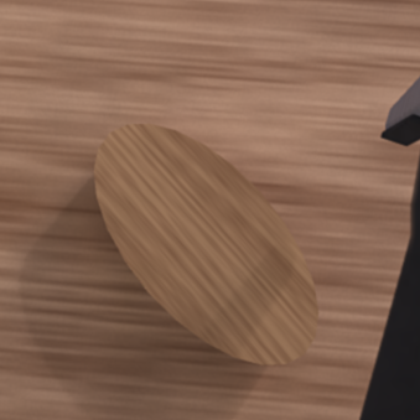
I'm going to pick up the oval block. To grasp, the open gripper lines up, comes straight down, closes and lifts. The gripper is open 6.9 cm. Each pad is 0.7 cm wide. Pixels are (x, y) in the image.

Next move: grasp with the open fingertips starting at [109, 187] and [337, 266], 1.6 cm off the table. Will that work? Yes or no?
No
